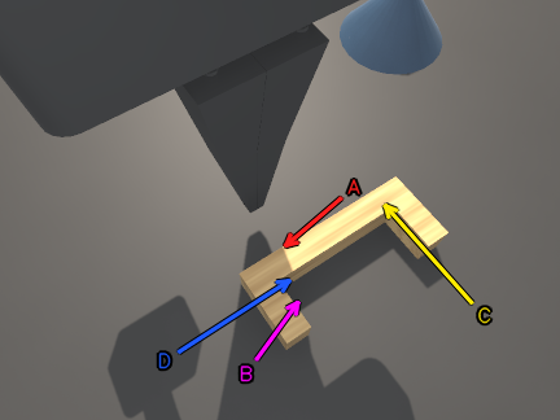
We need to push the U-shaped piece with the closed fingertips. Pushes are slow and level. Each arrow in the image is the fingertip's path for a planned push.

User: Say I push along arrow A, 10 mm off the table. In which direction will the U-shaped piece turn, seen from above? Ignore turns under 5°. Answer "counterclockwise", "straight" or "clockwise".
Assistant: straight
